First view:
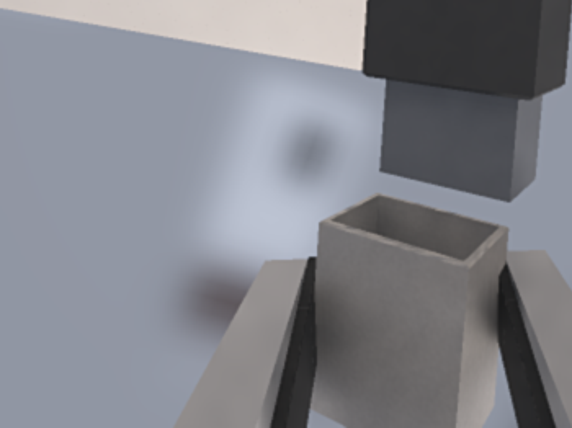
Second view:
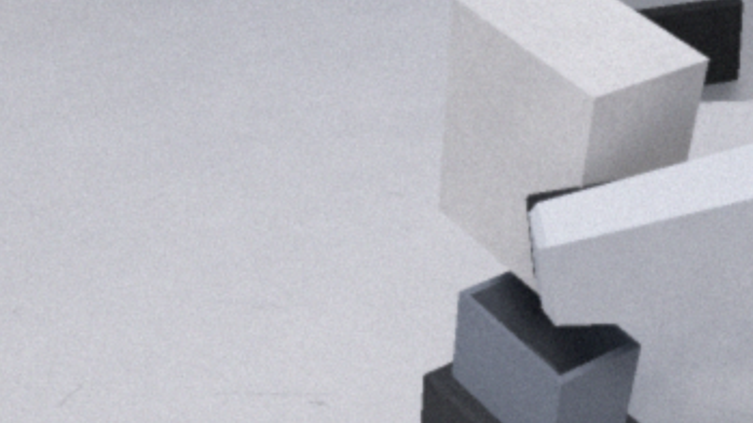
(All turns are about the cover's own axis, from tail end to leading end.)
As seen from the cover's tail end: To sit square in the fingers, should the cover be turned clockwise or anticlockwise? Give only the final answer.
Clockwise
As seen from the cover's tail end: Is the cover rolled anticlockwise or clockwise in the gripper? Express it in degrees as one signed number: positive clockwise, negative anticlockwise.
-29
